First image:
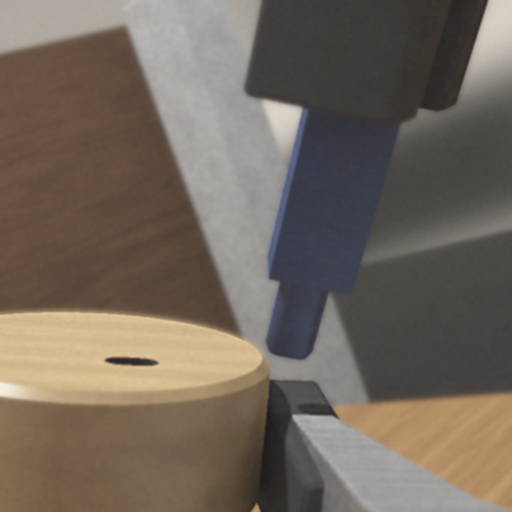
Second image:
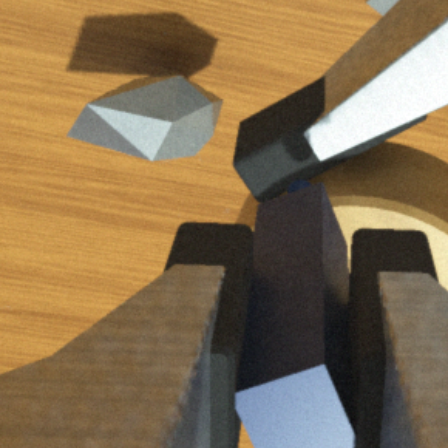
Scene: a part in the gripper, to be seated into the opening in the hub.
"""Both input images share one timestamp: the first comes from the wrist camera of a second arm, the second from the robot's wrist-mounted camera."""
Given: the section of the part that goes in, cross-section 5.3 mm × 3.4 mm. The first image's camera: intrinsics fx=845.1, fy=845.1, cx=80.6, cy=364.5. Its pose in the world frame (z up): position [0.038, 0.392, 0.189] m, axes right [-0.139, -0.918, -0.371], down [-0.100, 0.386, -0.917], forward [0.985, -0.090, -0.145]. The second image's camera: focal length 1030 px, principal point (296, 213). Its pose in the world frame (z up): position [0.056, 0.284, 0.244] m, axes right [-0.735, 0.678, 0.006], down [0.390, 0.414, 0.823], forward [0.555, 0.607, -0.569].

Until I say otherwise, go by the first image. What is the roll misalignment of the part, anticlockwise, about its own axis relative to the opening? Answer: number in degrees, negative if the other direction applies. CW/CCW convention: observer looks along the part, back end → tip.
-4

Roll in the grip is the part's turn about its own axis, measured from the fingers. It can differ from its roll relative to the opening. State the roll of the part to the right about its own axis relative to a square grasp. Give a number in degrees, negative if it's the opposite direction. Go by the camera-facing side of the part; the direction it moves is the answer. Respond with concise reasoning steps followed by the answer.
Across its tip, its midline runs from (267, 350) to (306, 357)
Square in the fingers, that would run from (268, 347) to (305, 360)
So it's rolled about 23° to the right
Final answer: 23

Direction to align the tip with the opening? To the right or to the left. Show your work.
Tip at (287, 353), opening at (131, 361)
Gap along the axis ≈ 0.7 mm
Pushed straight in, it lands at (286, 360)
Its miss has a component of 154.4 px to the right
Scale that way ≈ 9.4 px/mm
Offset = 154.4 / 9.4 = 16.4 mm
Final answer: left

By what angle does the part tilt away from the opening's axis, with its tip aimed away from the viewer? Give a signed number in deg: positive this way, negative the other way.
11

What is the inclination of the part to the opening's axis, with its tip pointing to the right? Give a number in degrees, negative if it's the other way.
-7

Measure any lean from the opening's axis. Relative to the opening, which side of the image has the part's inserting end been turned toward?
Left

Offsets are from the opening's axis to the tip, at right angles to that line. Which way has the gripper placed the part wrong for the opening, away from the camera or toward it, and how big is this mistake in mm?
Away from the camera, 5.8 mm.
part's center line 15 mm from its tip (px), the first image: (321, 221)
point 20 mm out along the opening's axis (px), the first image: (141, 167)
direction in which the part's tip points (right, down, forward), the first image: [-0.13, 0.89, 0.43]
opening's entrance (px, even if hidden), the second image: (391, 284)
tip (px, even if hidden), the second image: (303, 196)
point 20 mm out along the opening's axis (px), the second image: (379, 386)
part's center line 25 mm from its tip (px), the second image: (300, 282)
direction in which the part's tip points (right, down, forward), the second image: [0.02, -0.37, 0.93]
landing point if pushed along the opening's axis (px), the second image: (304, 193)
